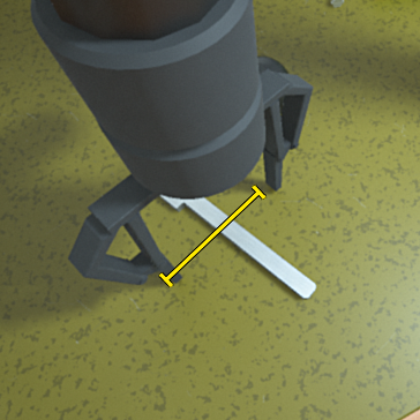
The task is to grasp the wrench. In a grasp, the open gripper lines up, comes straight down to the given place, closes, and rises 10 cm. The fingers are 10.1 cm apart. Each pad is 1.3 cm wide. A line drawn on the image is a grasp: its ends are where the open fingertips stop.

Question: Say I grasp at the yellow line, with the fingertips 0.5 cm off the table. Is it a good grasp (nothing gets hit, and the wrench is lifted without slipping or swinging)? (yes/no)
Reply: yes
